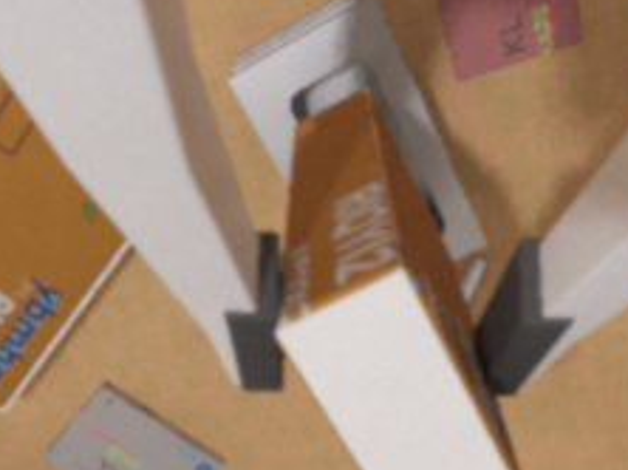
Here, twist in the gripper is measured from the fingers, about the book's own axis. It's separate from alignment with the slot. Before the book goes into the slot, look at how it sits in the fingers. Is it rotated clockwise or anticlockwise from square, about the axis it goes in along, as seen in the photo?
It's rotated anticlockwise from square.
